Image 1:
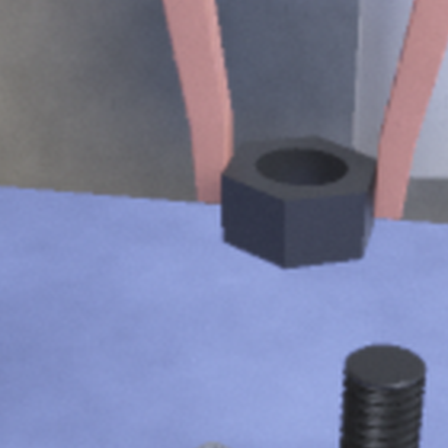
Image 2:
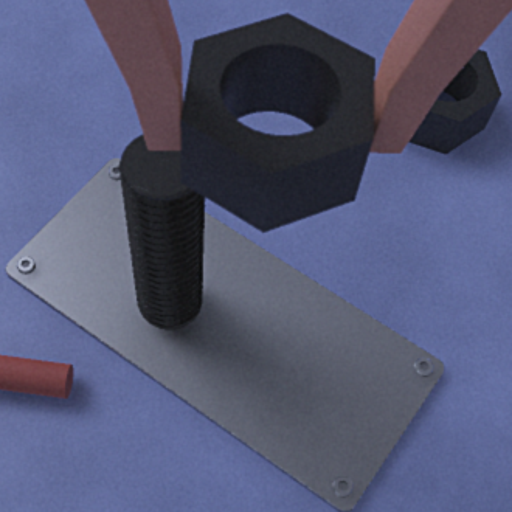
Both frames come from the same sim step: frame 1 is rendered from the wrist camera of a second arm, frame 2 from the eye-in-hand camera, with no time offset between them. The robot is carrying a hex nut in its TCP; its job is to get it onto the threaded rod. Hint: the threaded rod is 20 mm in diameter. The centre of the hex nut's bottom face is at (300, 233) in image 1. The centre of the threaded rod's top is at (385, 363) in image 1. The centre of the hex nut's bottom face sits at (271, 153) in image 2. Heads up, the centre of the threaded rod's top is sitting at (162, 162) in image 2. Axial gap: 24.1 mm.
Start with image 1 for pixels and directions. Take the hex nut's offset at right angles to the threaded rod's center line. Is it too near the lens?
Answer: No
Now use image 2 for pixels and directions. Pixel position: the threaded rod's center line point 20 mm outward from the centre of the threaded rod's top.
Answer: (159, 101)
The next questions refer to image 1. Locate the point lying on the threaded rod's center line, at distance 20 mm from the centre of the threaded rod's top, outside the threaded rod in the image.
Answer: (391, 287)
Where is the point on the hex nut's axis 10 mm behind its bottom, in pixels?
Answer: (301, 194)
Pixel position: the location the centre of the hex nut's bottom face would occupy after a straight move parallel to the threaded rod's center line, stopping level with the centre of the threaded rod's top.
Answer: (297, 323)
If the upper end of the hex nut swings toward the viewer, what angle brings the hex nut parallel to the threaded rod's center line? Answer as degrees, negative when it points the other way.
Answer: -2.1
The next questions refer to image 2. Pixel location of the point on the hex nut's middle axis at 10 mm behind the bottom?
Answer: (276, 116)
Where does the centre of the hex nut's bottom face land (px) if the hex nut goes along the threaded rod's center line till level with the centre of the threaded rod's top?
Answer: (261, 223)
